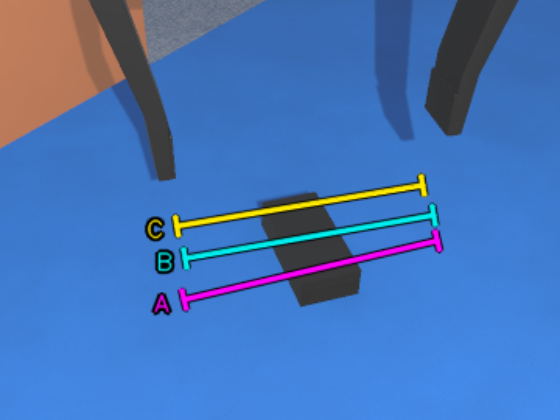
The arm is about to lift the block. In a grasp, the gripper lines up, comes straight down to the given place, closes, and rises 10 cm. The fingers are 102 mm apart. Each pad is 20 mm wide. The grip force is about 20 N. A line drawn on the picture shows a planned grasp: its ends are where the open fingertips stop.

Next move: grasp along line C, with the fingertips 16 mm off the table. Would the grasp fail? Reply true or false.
true
